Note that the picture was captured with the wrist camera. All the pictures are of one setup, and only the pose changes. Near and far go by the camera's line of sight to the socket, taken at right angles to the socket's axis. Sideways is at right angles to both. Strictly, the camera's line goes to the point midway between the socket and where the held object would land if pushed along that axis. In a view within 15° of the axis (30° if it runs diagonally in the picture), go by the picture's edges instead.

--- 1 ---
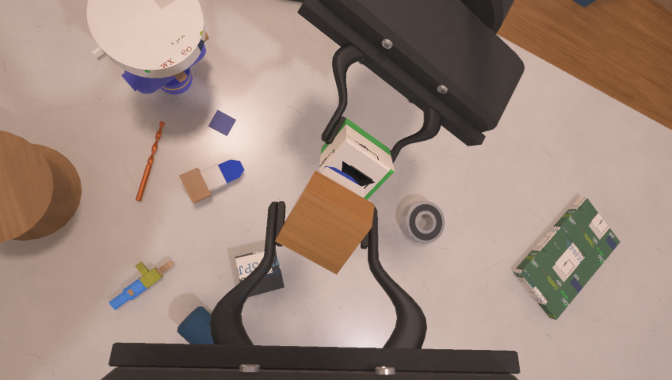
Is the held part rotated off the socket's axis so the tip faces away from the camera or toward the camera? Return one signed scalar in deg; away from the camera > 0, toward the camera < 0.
7.3
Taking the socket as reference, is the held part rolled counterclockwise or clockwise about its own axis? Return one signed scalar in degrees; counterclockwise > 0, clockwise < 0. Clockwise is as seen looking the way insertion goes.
8.2
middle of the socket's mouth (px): (354, 176)
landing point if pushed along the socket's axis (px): (341, 158)
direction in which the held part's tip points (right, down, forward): [0.15, -0.43, 0.89]

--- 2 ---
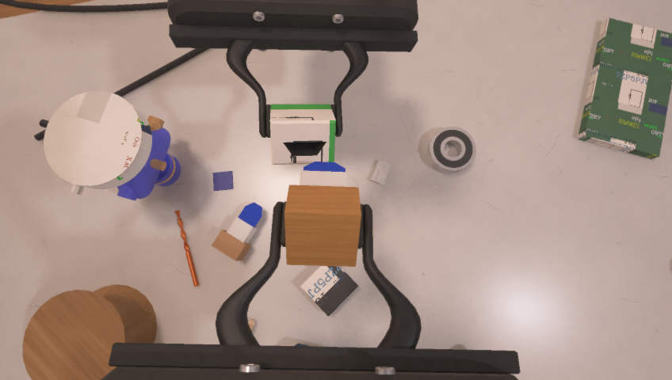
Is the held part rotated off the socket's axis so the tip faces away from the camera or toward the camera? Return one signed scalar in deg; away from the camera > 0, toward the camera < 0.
-4.2
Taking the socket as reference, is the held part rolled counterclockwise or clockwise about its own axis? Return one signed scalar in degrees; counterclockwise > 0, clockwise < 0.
0.0
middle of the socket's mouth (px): (304, 149)
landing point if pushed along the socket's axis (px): (321, 150)
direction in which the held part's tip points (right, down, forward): [-0.01, -0.57, 0.82]

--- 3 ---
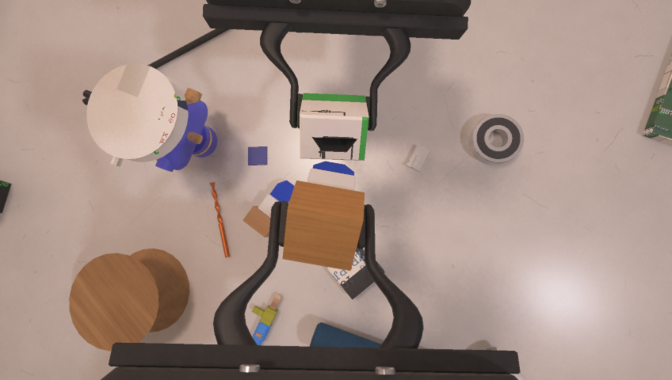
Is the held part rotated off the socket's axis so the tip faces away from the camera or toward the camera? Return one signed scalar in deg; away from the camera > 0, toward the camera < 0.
0.6
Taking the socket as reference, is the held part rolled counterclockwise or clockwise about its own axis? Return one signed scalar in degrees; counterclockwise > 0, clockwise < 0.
-6.1
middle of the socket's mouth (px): (334, 144)
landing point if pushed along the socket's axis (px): (334, 156)
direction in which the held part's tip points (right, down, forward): [0.09, -0.56, 0.82]

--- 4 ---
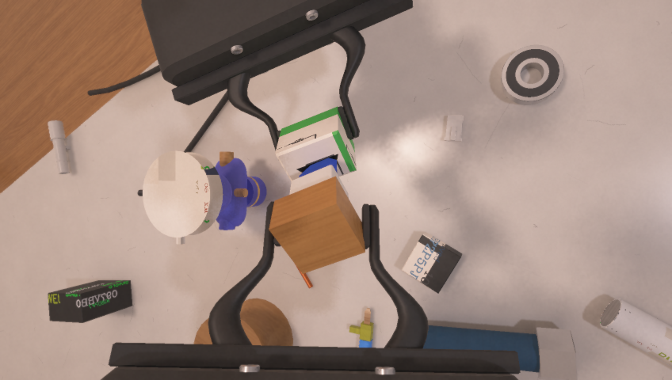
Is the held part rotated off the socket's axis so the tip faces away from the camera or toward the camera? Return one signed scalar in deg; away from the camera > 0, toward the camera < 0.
-0.4
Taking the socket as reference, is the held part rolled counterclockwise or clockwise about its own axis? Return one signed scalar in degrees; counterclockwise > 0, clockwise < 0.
2.5
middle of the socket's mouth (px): (320, 167)
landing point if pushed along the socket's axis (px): (321, 163)
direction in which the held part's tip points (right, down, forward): [-0.01, -0.58, 0.82]

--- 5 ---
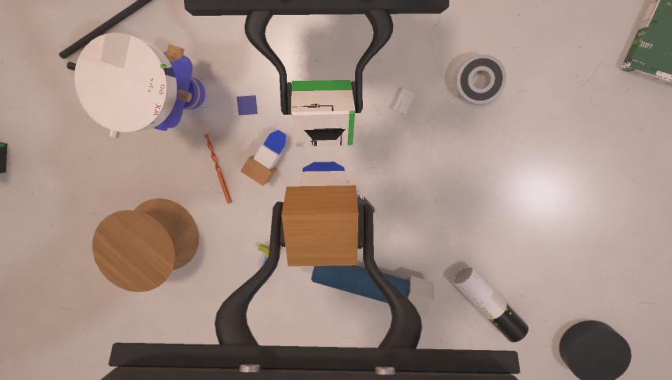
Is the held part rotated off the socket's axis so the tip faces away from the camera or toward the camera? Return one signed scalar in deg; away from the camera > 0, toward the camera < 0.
14.6
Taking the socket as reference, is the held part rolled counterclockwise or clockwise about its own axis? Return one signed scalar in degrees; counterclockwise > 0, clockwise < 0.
1.5
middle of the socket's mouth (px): (324, 134)
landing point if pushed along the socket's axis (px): (321, 128)
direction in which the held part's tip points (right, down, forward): [-0.01, -0.57, 0.82]

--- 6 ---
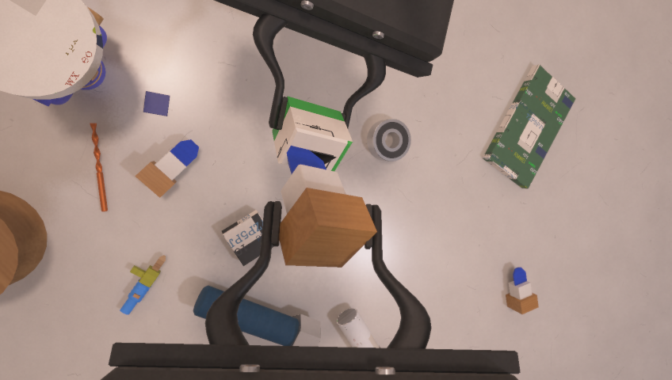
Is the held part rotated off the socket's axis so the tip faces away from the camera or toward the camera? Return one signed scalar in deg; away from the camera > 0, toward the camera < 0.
-4.7
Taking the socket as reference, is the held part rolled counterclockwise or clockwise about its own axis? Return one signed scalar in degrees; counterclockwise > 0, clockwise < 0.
-4.8
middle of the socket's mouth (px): (315, 158)
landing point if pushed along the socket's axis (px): (293, 132)
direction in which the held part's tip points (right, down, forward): [-0.29, -0.75, 0.60]

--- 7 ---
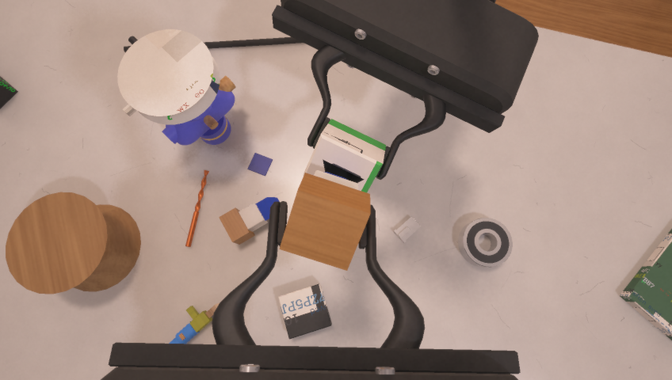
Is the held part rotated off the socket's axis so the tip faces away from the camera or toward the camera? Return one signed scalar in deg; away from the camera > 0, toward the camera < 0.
4.5
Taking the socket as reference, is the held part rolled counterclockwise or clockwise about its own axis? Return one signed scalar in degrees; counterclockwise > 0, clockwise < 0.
6.0
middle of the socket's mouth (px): (340, 175)
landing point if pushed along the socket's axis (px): (335, 177)
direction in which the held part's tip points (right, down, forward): [0.08, -0.39, 0.92]
